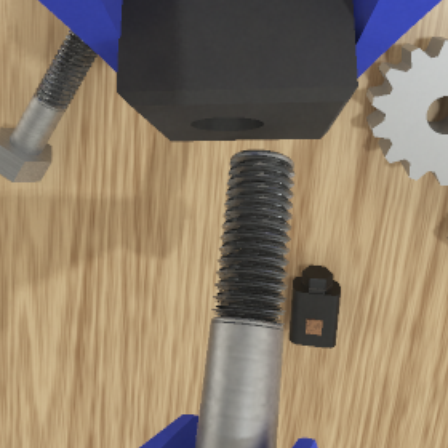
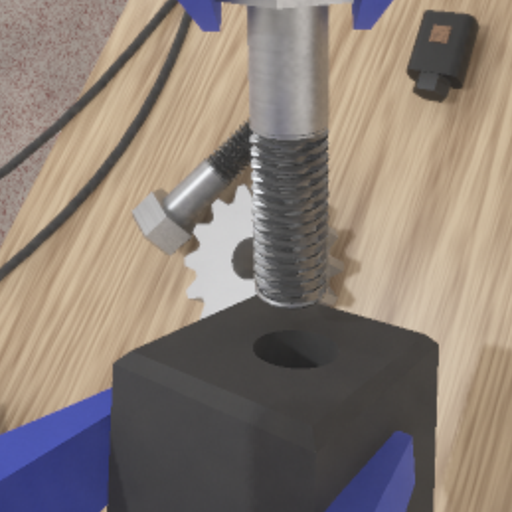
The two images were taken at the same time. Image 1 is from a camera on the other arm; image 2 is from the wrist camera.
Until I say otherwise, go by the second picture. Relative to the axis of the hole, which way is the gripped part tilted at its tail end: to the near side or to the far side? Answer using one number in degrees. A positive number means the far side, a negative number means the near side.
-15
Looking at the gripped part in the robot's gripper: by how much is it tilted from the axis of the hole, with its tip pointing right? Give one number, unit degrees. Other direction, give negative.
2
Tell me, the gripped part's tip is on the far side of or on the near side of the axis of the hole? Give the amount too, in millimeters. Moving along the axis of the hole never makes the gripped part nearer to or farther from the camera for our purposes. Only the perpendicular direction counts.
12 mm to the far side
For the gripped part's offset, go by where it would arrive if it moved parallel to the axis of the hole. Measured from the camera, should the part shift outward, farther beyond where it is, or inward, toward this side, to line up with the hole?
Inward
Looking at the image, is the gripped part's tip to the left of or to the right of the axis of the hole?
left
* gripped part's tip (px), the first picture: x=262, y=161
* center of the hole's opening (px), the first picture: x=227, y=124
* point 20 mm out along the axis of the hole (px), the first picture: x=227, y=215
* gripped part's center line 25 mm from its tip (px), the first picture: x=252, y=268
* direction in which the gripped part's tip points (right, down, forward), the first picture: [0.11, -0.90, 0.43]
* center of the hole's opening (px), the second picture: x=296, y=348
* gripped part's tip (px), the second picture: x=291, y=288
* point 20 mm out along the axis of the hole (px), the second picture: x=299, y=243
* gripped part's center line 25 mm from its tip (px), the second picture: x=290, y=178
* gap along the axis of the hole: 7 mm
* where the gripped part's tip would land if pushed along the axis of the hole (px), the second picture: x=290, y=322
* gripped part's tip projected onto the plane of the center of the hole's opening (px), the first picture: x=262, y=131
